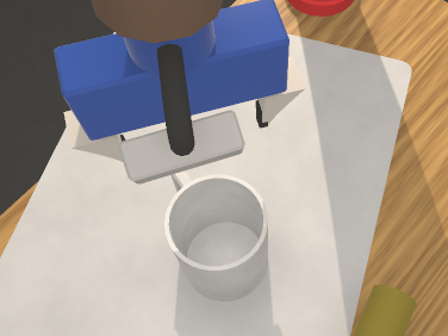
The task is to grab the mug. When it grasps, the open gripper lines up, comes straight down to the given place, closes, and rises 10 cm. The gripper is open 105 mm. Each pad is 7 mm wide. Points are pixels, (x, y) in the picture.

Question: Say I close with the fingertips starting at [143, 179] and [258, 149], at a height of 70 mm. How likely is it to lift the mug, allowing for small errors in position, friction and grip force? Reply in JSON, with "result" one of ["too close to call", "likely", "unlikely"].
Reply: {"result": "too close to call"}
